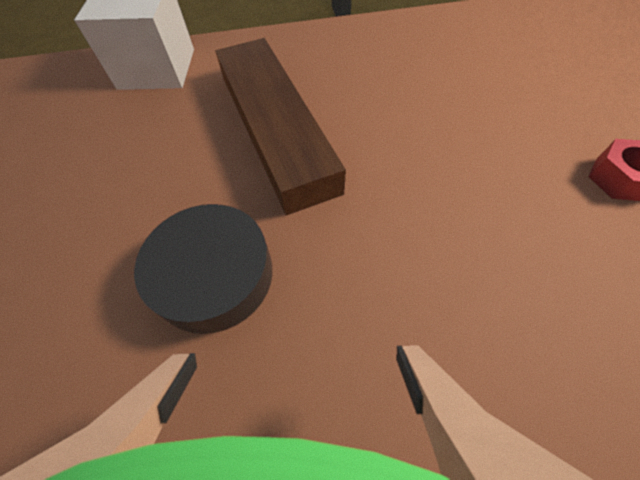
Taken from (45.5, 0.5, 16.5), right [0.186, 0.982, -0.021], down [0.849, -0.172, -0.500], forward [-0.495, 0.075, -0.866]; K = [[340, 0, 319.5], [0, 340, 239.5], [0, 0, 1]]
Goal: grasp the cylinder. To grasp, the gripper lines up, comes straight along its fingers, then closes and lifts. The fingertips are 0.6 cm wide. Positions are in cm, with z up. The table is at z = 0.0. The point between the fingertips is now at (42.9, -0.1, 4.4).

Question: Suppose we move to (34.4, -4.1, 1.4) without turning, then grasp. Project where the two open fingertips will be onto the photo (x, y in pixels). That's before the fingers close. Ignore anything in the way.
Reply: (138, 222) and (266, 217)

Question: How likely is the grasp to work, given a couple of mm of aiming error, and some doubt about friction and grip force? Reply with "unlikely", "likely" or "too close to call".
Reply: unlikely

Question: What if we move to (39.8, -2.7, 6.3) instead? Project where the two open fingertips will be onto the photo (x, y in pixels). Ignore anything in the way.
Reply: (99, 269) and (303, 261)

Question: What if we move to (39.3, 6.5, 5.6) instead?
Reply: (360, 222) and (542, 215)

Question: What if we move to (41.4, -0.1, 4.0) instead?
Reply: (199, 319) and (382, 312)

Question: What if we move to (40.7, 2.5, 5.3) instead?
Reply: (261, 278) and (453, 271)
